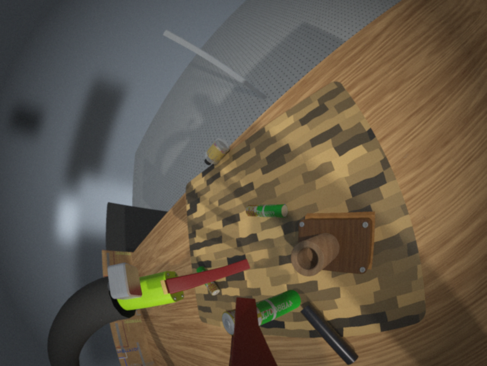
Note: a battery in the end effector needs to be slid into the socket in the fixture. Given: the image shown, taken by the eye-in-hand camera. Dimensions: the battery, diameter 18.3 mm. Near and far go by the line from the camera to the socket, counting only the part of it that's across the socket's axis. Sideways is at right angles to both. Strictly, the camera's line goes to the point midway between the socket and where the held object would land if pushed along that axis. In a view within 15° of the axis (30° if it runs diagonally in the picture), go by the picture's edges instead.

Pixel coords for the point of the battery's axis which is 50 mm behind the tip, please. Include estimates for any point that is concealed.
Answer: (246, 317)

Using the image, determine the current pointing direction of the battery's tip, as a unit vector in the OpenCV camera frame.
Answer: [0.81, 0.10, 0.57]

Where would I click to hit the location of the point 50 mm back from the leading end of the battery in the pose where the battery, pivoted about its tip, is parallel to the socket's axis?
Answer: (255, 325)

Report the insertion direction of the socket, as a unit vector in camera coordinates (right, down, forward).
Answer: [0.69, 0.08, 0.72]

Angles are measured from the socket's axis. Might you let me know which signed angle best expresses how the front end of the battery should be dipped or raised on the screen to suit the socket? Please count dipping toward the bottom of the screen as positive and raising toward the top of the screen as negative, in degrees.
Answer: -8.6°

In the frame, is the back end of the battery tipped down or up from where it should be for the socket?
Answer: up

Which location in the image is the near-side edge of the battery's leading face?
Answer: (299, 294)

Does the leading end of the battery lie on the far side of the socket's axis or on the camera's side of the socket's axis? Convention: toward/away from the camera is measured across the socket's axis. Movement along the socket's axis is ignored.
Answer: Far side

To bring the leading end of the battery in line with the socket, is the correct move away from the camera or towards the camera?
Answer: Towards

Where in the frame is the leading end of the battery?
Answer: (292, 298)

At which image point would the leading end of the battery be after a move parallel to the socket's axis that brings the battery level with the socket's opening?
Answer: (300, 293)

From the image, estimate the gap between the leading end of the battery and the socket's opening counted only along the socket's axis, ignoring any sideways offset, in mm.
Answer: 13.3 mm

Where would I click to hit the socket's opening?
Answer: (306, 259)

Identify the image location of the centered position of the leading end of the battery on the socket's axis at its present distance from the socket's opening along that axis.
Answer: (299, 263)

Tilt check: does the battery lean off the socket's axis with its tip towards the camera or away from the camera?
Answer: Towards

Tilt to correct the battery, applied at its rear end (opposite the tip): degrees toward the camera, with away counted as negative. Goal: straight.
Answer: 6.6°
